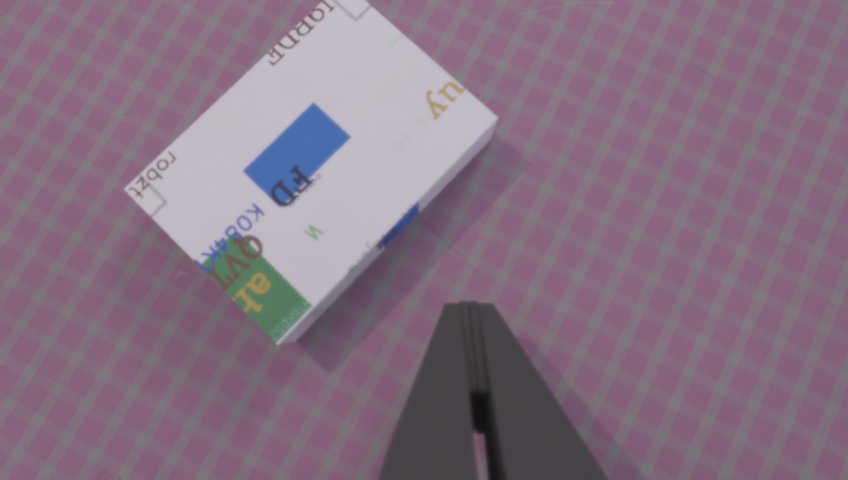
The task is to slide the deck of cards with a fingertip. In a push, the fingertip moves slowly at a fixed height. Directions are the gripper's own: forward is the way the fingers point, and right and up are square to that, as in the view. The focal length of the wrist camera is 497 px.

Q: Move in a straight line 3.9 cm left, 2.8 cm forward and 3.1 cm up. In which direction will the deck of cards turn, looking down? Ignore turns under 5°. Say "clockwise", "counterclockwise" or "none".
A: none

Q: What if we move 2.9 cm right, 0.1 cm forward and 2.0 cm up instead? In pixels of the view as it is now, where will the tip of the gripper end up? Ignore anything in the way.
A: [591, 255]

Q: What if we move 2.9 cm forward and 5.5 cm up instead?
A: [467, 71]
